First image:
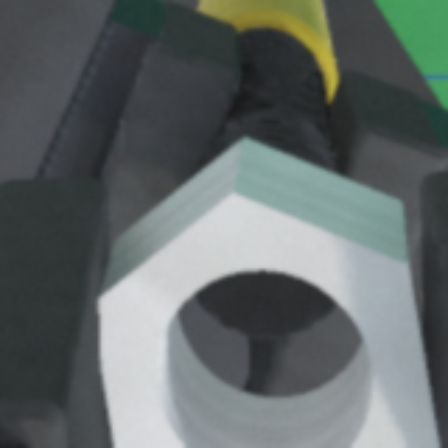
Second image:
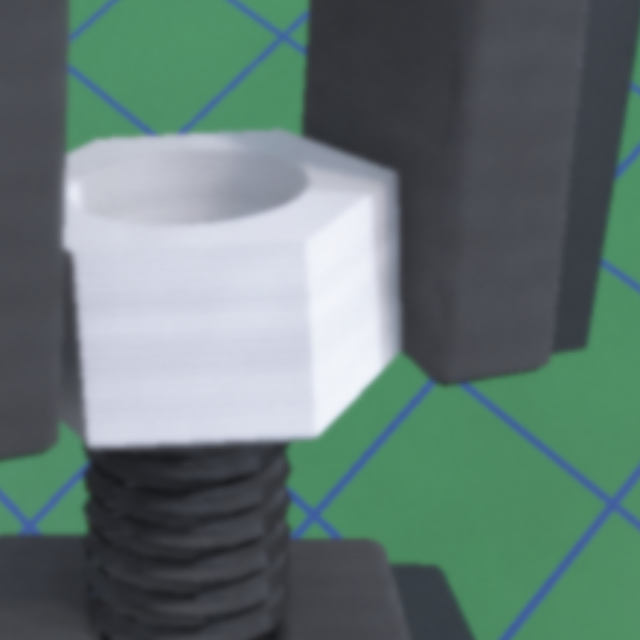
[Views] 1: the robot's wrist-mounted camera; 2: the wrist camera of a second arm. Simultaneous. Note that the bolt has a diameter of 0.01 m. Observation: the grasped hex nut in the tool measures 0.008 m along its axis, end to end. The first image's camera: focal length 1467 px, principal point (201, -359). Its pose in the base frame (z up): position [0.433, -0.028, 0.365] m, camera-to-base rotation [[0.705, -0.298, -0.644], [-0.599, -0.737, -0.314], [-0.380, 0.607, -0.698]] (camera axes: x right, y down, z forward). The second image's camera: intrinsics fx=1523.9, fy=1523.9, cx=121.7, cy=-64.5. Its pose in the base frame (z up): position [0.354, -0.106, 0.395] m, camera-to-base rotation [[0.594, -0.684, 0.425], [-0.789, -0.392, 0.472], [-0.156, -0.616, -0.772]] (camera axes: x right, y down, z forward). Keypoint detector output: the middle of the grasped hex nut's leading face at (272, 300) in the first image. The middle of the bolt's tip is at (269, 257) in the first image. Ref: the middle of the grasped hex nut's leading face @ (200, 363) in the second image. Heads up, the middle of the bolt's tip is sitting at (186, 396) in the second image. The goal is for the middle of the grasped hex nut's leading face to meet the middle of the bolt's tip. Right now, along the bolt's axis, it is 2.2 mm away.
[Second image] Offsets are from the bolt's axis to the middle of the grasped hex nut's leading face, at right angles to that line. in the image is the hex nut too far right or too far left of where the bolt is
too far right

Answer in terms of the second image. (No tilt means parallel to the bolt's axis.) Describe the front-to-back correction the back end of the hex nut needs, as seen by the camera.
Leaning away from the camera

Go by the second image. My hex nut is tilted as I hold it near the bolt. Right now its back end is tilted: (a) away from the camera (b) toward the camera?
b

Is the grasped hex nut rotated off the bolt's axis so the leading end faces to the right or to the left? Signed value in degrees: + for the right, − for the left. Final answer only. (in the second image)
3

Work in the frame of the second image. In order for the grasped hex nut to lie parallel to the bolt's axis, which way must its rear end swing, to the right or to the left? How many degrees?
3° right

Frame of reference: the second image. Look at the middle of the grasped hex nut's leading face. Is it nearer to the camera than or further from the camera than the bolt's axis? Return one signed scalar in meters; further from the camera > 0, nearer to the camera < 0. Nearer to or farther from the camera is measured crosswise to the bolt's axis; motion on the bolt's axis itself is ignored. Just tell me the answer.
-0.0014

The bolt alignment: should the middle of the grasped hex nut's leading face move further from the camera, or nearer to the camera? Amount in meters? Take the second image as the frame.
0.0014 m further
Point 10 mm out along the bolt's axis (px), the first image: (272, 340)
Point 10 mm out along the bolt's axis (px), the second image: (186, 188)
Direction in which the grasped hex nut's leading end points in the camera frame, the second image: [0.07, 0.99, 0.15]
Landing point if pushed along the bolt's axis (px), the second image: (200, 408)
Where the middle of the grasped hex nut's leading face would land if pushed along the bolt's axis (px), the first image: (271, 283)

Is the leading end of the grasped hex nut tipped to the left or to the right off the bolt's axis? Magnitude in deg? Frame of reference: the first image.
4° right

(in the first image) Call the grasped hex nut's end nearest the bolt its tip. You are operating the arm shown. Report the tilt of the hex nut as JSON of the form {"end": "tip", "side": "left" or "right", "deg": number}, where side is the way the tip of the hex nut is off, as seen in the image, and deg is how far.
{"end": "tip", "side": "right", "deg": 4}
